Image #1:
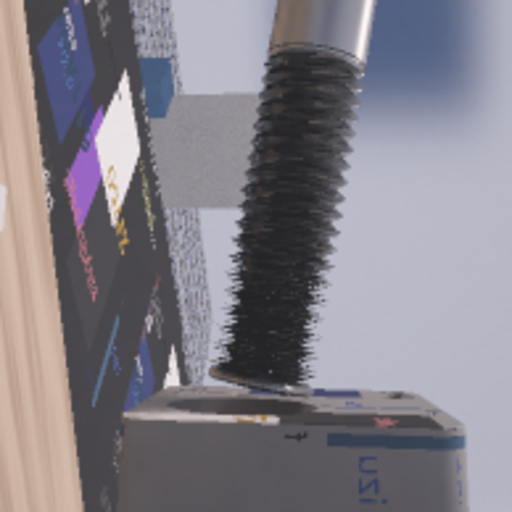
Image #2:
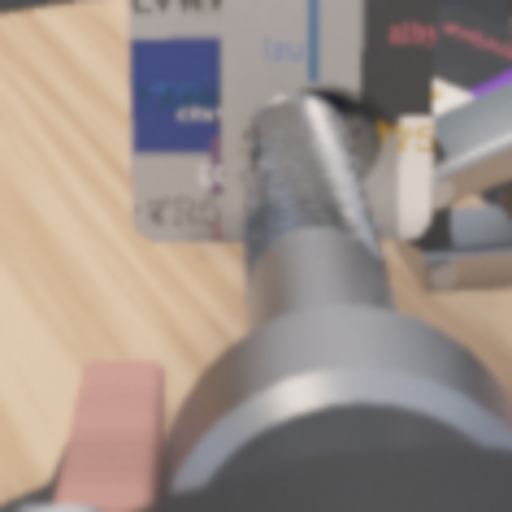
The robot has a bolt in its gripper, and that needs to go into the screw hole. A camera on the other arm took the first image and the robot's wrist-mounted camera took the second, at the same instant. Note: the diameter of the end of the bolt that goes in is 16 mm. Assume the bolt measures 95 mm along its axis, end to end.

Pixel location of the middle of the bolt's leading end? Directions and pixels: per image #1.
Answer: (259, 386)
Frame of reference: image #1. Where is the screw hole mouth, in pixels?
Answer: (242, 405)
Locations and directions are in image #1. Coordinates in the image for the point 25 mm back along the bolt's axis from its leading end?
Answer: (289, 215)
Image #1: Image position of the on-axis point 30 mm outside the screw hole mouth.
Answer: (245, 190)
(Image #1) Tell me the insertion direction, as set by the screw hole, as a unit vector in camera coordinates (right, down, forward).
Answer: [-0.02, 0.97, -0.23]
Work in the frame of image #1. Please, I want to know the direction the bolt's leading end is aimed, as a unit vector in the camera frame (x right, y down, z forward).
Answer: [-0.19, 0.95, -0.23]
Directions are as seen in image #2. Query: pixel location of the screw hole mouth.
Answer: (325, 151)
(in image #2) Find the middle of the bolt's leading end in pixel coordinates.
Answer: (296, 145)
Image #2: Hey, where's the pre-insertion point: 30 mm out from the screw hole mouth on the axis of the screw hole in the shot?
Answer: (348, 273)
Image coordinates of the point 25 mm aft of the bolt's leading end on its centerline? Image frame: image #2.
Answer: (306, 212)
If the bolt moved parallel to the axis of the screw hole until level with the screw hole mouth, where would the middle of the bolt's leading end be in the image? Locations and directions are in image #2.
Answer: (294, 137)
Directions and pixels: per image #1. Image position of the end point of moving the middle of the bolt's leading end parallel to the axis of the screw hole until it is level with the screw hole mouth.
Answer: (259, 402)
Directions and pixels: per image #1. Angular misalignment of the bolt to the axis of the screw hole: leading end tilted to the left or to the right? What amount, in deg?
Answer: 9.8° left
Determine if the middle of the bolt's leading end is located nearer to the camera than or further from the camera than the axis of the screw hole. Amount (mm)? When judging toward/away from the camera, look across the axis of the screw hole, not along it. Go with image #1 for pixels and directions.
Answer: 4.3 mm further
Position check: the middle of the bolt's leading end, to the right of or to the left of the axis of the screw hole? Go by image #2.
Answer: left
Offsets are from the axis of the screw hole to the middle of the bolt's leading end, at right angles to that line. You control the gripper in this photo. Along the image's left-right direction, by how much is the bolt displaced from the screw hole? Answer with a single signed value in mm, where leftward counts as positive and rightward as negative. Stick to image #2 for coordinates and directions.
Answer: +4.1 mm
